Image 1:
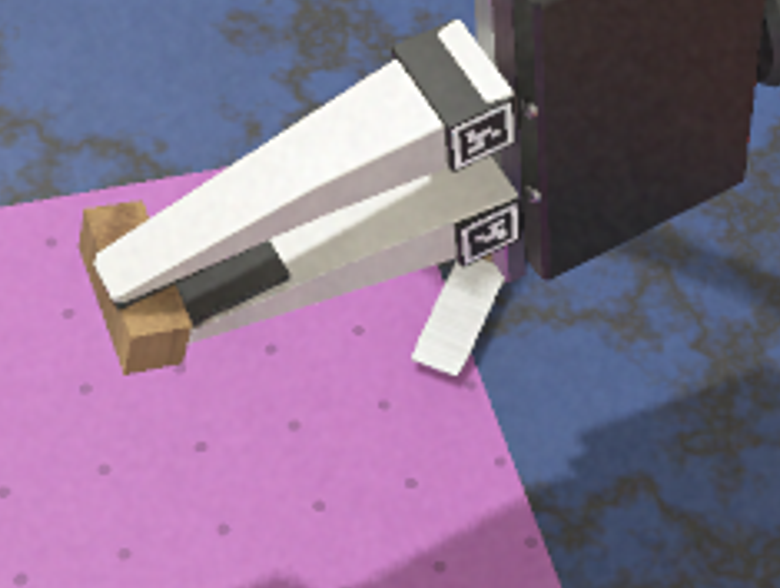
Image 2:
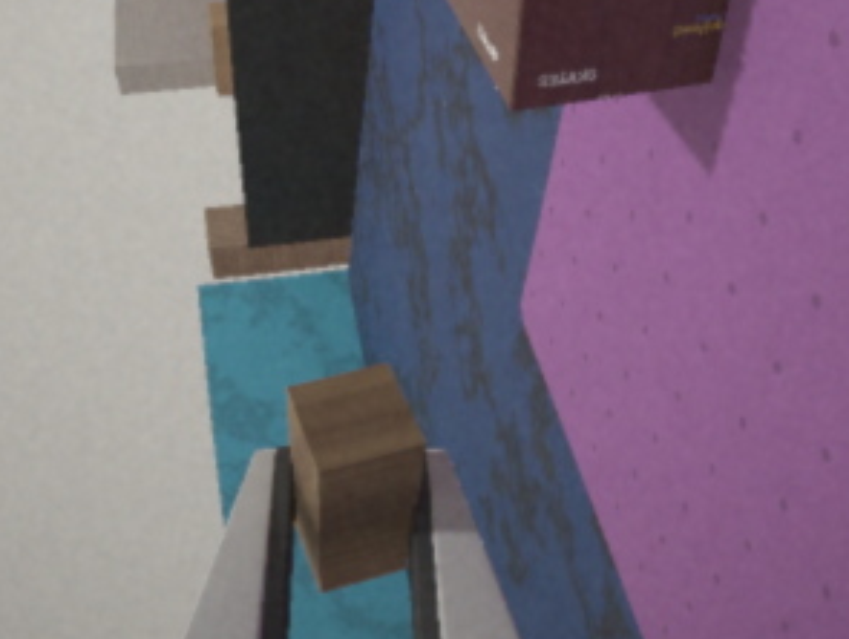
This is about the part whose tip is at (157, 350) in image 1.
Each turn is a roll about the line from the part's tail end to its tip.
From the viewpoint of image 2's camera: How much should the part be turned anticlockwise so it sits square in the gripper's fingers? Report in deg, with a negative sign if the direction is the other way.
-18.5
